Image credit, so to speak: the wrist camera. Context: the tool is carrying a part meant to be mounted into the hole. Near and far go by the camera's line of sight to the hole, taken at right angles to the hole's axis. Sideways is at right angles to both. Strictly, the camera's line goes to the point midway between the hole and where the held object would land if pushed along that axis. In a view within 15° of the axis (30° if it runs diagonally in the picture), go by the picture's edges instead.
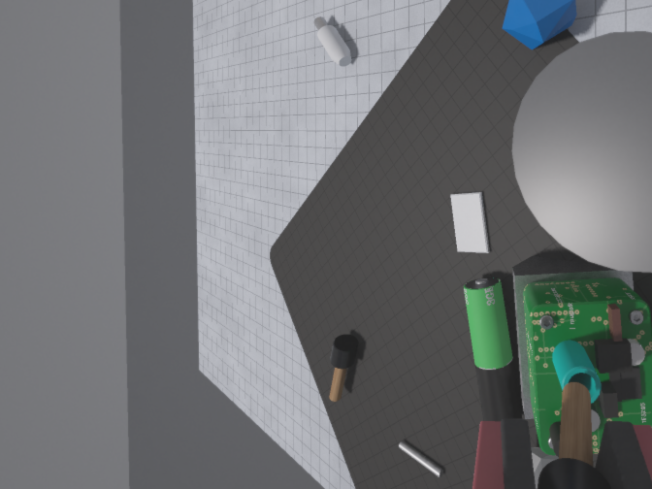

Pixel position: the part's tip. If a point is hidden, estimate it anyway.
(576, 395)

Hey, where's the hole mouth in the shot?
(581, 386)

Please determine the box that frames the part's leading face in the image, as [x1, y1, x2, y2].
[562, 382, 590, 408]

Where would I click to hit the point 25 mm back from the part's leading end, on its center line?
(575, 473)

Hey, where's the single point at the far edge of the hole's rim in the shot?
(587, 400)

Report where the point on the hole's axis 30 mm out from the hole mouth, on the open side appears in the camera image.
(615, 468)

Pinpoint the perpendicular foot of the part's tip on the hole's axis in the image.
(586, 398)

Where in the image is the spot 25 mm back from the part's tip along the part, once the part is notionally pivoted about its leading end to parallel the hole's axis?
(603, 465)

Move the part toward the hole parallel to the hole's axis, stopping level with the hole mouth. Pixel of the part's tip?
(572, 383)

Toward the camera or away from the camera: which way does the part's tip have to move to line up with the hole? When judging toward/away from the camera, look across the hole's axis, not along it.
Away

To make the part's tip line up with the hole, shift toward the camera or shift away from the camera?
Away

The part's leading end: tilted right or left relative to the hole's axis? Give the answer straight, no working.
Right

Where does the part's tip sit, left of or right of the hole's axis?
Left

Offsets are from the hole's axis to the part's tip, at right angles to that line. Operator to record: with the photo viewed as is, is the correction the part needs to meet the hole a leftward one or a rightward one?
Rightward
